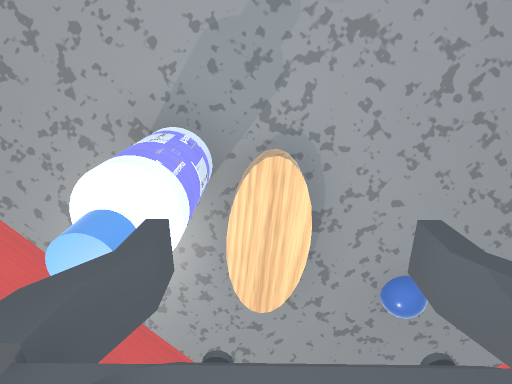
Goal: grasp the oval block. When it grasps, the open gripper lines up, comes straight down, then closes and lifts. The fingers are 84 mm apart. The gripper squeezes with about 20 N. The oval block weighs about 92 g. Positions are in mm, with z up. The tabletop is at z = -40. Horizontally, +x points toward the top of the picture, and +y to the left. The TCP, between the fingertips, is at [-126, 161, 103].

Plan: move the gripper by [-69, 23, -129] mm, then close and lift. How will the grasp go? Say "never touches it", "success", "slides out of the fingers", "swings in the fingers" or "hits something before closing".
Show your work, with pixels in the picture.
Open fingertips: [193, 238] and [298, 238]
Their height above the table: 15 mm
Way in: a finger hits the oval block at [299, 254].
Answer: hits something before closing

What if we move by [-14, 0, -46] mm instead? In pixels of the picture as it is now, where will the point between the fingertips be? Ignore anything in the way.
[282, 224]

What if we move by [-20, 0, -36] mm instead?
[283, 244]

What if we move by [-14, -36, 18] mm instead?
[407, 315]

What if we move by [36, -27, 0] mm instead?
[384, 147]

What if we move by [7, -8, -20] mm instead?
[306, 206]

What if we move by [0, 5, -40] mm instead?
[273, 202]

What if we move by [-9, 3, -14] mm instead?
[279, 246]
